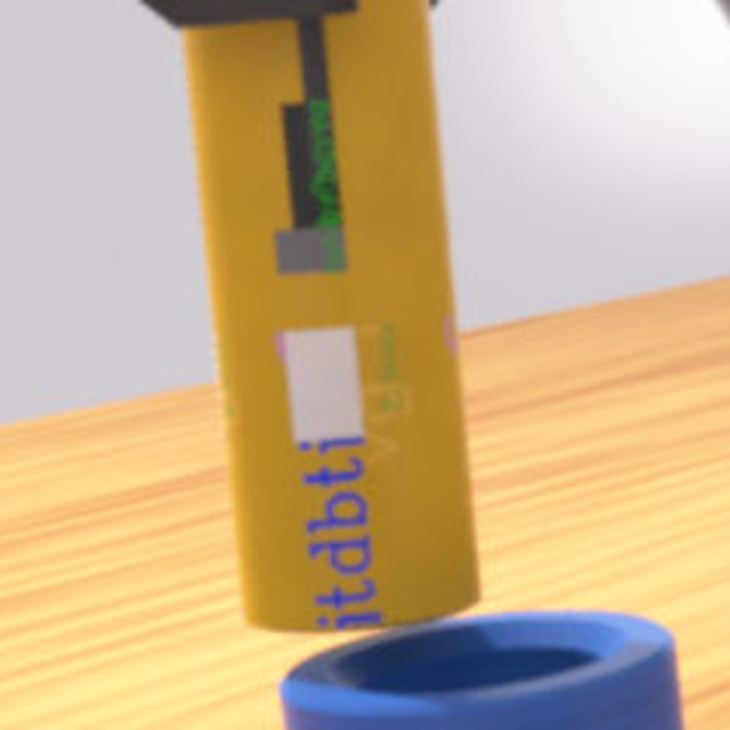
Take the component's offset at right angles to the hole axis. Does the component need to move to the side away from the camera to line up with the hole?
No
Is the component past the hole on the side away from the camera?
Yes
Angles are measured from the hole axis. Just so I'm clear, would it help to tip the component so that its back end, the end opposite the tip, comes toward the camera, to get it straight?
Yes
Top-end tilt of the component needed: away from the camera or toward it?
The top end needs tilting 2.8° toward the camera.
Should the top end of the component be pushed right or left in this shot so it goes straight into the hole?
Left.
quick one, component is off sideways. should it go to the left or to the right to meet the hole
to the right
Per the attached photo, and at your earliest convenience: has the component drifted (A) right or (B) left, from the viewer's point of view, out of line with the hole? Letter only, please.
B
